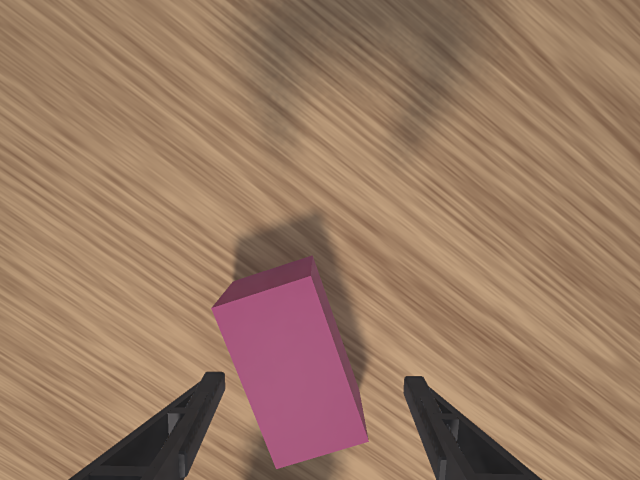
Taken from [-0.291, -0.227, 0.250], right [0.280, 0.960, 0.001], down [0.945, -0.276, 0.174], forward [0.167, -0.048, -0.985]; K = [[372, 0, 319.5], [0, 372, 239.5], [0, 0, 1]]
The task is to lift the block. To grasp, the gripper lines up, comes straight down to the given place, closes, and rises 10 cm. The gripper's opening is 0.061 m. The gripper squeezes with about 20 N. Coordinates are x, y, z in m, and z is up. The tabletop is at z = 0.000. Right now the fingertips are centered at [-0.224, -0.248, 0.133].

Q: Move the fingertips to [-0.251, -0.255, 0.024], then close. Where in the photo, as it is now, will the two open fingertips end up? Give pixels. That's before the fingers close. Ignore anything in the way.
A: [244, 249] and [342, 251]

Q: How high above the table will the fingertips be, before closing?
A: 0.024 m

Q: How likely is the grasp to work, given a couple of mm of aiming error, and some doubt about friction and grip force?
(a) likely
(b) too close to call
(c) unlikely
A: c

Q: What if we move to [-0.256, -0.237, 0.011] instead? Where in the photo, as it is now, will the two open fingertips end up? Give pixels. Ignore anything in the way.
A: [272, 229] and [366, 232]

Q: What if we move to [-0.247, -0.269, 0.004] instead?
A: [232, 255] and [322, 257]
